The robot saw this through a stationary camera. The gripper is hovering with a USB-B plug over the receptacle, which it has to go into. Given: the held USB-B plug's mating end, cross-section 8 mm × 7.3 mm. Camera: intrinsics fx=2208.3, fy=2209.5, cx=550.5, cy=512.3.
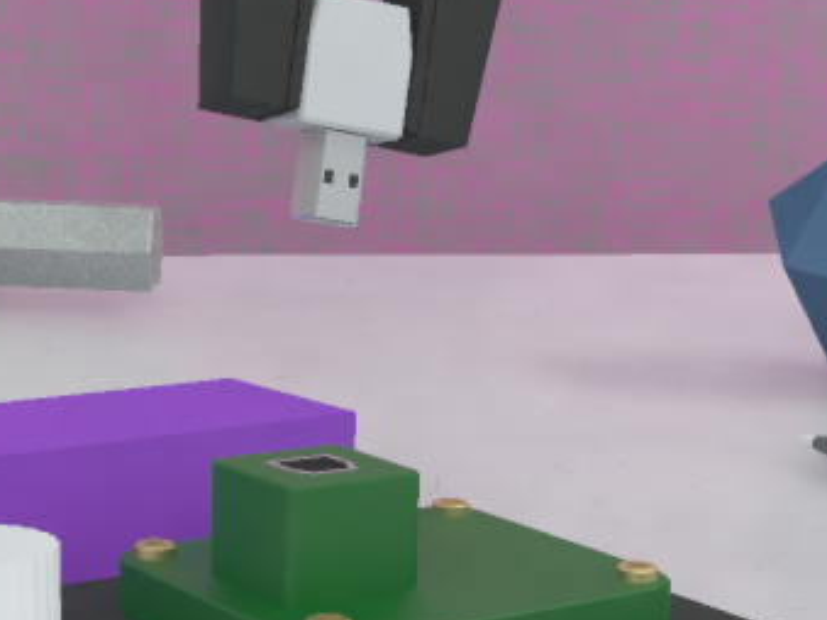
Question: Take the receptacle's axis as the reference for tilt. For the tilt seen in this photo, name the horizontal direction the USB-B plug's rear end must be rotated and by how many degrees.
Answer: Left, 6°
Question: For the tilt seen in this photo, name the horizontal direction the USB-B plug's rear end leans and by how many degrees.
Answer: Right, 6°
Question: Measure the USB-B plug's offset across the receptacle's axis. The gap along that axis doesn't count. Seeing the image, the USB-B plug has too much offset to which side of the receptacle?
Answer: The right
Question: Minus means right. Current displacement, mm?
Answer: -0.9 mm
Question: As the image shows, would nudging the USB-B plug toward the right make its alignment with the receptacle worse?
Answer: Yes
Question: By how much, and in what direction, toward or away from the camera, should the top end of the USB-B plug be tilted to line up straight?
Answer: 10° toward the camera
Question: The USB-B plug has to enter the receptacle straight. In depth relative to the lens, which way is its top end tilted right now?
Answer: Away from the lens
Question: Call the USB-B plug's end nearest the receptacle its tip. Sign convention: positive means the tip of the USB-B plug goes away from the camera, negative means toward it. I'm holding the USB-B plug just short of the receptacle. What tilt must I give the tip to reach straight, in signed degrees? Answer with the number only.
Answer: 10
